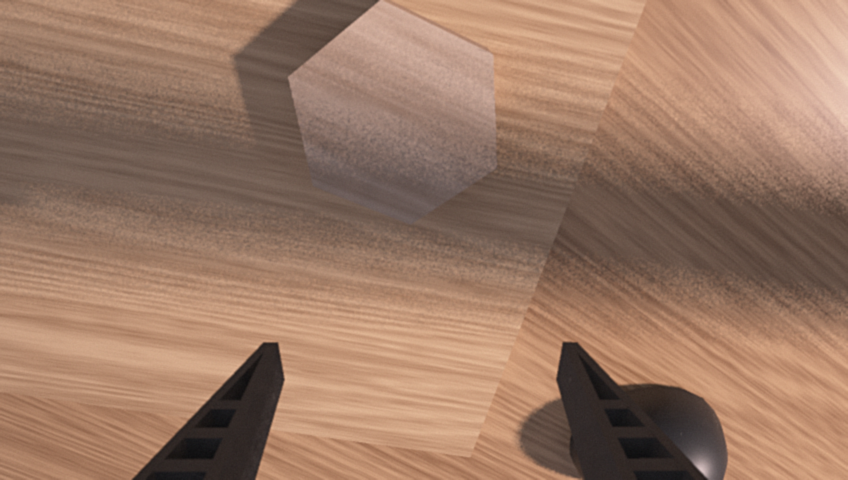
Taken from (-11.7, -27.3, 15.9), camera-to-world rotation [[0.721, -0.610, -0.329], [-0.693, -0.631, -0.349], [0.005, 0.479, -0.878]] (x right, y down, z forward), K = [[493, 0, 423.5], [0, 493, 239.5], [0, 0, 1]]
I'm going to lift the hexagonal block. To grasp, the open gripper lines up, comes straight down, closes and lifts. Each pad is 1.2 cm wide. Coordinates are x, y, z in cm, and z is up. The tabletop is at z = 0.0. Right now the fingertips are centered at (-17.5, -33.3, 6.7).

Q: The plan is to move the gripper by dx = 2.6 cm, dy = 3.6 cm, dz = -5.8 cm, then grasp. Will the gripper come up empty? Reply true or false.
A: false

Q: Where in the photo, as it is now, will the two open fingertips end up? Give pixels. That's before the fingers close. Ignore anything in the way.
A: (289, 120) and (510, 121)
